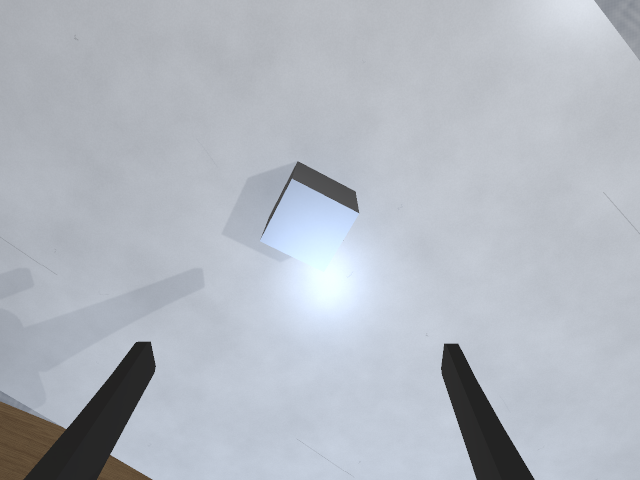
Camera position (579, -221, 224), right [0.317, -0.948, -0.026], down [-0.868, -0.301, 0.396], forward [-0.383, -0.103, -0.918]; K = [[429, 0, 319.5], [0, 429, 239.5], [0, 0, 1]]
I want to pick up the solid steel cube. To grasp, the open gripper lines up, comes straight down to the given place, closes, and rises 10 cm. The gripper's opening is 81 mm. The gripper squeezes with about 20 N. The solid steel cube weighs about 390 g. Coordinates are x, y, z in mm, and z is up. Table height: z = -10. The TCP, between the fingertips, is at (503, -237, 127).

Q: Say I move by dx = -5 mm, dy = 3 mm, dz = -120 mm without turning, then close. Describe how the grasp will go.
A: It's held firmly, and lifts cleanly.

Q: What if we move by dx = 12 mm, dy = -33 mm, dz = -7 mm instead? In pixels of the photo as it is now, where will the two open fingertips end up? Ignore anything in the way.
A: (280, 339) and (559, 341)

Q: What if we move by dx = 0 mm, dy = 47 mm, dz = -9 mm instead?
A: (5, 289) and (283, 290)

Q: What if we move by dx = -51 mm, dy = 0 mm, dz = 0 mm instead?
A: (127, 473) and (375, 476)

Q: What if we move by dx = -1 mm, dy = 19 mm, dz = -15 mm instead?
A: (109, 309) and (372, 310)

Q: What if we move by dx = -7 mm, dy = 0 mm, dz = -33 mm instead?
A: (185, 310) and (411, 311)

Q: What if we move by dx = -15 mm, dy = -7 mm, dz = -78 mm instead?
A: (226, 275) and (401, 276)

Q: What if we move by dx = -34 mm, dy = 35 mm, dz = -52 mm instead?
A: (103, 313) and (298, 314)
